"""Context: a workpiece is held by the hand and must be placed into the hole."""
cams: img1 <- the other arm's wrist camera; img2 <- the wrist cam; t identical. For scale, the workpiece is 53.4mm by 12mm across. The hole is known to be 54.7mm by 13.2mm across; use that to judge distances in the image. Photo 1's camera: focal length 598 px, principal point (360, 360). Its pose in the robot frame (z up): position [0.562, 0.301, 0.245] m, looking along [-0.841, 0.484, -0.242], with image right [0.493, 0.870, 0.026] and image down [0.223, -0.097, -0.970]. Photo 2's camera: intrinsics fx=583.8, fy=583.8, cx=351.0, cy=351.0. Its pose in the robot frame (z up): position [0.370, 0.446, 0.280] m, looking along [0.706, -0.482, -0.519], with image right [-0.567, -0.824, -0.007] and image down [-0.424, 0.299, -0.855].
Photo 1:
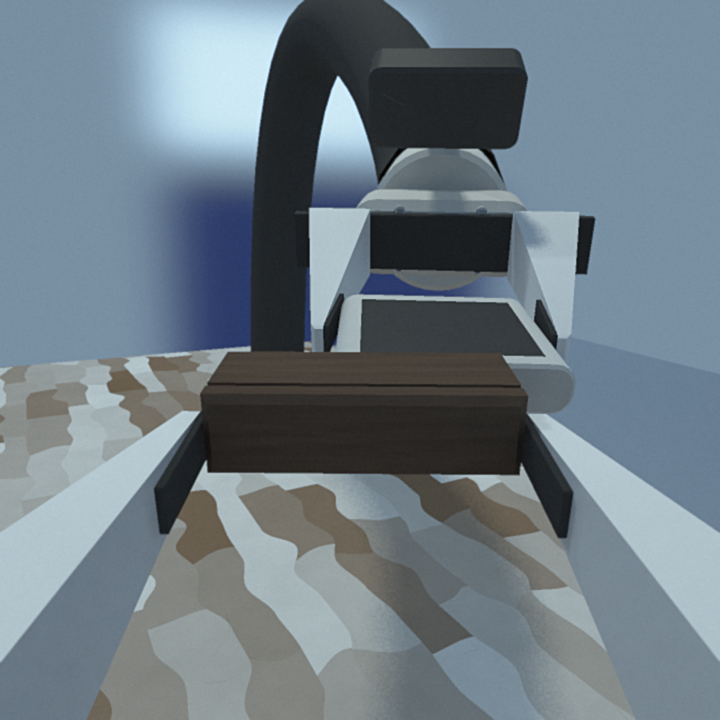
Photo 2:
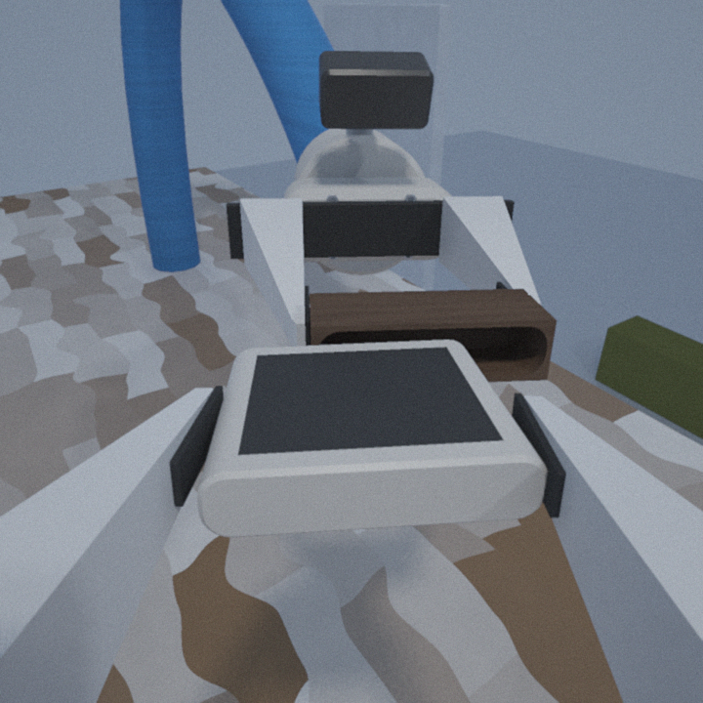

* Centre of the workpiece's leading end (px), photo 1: (453, 388)
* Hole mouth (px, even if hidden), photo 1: (363, 387)
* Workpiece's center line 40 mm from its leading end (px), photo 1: (434, 326)
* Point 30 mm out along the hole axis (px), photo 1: (364, 343)
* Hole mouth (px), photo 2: (433, 354)
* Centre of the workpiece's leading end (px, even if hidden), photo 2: (351, 366)
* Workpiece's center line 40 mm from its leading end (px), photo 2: (369, 463)
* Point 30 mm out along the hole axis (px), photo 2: (466, 423)
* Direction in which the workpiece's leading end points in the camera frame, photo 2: [-0.08, -0.38, 0.92]
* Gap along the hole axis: 2.6 mm
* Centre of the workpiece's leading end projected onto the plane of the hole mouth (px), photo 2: (350, 361)
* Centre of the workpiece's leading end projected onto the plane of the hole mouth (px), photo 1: (455, 393)
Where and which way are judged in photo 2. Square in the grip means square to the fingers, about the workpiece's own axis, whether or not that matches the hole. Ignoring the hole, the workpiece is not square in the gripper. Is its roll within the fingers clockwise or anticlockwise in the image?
Anticlockwise
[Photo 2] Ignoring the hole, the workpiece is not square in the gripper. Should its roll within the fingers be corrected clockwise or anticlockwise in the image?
Clockwise
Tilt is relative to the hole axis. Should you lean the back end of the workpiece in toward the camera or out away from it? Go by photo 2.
away
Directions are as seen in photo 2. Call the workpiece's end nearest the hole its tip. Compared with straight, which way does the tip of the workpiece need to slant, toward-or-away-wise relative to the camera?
Toward the camera
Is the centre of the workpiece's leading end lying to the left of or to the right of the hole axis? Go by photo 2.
Left
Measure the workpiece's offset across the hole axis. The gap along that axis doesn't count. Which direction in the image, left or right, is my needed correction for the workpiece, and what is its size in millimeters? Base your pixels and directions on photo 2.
Right, 19.0 mm
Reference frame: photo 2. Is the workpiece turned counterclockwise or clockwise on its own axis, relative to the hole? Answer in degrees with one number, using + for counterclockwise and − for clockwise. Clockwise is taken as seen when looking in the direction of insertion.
1
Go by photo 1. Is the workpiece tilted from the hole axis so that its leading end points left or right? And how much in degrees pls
Left, 1°
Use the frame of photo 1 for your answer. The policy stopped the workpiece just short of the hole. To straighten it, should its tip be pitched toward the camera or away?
Its tip should be pitched toward the camera.
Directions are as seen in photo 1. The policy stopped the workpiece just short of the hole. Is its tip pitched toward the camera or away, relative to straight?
Its tip is pitched away from the camera.
